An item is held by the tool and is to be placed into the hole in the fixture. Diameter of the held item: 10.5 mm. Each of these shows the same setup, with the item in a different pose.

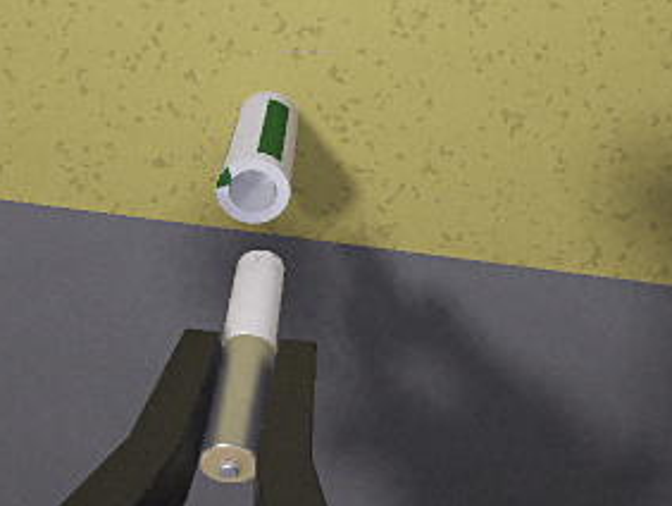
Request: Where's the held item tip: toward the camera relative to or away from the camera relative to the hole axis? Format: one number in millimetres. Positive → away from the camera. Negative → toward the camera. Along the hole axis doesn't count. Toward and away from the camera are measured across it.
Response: 9.8

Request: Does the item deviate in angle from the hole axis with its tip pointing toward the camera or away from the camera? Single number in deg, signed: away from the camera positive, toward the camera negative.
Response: -9

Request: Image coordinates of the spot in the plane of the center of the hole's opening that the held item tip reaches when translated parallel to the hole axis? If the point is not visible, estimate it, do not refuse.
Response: (266,229)

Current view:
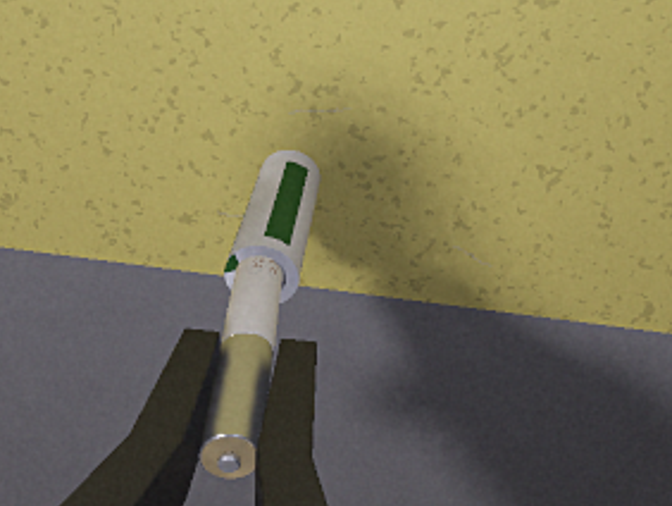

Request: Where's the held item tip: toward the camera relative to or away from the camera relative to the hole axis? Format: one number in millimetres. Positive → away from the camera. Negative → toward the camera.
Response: -3.8

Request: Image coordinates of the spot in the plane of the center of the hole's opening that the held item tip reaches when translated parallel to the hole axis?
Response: (262,263)

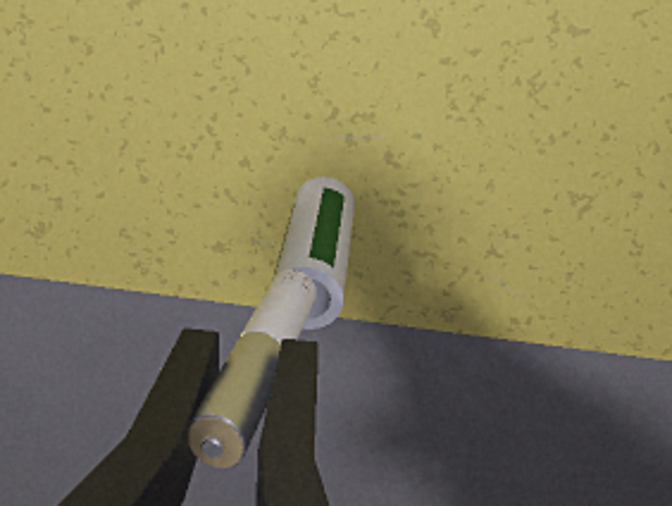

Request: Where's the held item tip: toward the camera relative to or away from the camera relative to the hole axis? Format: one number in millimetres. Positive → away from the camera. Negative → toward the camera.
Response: -5.0

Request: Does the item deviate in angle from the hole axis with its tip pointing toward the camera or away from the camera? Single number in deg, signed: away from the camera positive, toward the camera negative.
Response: 2

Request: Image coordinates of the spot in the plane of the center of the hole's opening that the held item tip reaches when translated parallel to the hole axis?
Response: (297,277)

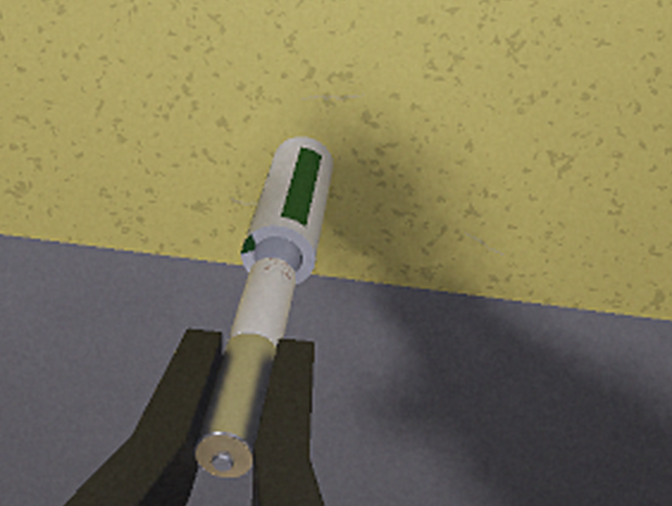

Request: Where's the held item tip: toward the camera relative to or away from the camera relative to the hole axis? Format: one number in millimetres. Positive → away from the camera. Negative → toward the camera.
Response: 0.0

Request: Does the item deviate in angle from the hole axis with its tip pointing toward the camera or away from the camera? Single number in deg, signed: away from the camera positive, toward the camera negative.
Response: 0

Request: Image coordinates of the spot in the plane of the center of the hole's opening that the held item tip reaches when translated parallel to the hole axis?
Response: (278,257)
